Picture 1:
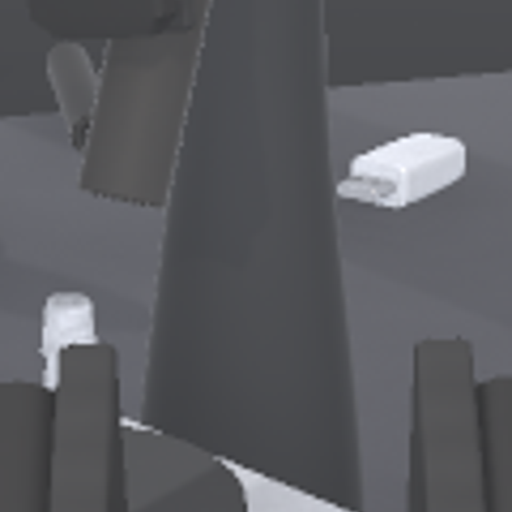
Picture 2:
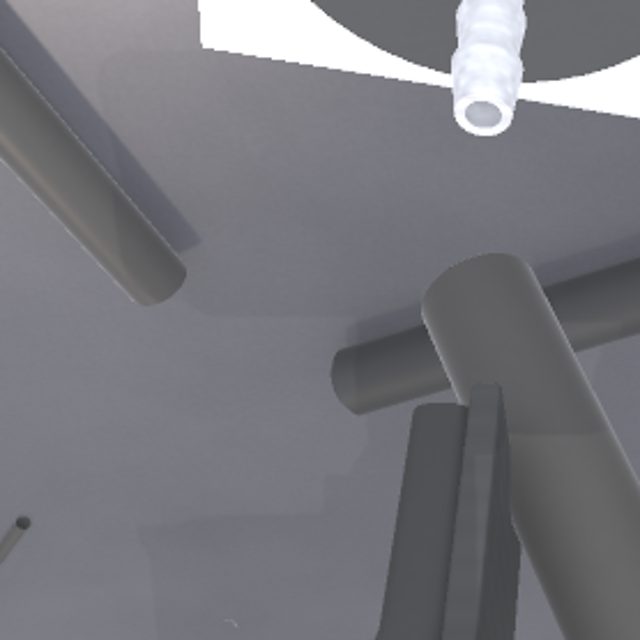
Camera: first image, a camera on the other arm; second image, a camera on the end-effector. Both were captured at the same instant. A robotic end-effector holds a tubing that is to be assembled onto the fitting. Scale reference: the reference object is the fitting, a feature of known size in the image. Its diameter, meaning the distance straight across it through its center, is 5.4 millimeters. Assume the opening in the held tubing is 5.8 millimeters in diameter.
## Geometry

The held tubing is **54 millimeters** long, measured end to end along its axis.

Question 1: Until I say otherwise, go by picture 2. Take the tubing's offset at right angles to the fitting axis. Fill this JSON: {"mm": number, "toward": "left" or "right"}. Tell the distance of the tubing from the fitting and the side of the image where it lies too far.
{"mm": 0.7, "toward": "right"}

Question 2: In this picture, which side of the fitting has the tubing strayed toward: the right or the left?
It has strayed toward the right.

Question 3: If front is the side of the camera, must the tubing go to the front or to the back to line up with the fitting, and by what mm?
To the front, 6.7 mm.

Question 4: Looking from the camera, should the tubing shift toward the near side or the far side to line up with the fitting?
Near side

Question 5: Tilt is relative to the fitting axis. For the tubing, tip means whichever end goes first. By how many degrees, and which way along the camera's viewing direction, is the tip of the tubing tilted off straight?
5° away from the camera

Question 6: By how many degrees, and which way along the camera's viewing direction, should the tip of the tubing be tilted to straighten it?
5° toward the camera

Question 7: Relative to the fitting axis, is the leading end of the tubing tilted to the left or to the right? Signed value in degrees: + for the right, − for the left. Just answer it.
-22

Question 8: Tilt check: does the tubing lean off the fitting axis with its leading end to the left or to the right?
Left

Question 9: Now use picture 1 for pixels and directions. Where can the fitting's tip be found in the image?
(68, 301)

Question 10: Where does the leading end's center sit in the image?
(120, 200)

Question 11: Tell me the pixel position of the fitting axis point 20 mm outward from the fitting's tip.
(64, 99)

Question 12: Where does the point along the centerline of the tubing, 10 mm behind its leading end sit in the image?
(143, 95)

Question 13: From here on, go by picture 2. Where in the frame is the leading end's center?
(477, 294)

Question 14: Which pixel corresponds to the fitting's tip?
(483, 114)

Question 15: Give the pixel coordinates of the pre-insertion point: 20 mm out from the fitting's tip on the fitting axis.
(464, 329)

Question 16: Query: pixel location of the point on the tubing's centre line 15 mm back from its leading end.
(551, 450)

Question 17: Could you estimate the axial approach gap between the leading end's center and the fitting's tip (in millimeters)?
11.5

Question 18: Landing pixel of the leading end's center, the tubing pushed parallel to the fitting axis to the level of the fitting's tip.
(487, 179)

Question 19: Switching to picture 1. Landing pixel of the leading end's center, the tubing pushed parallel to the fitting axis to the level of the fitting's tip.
(122, 316)
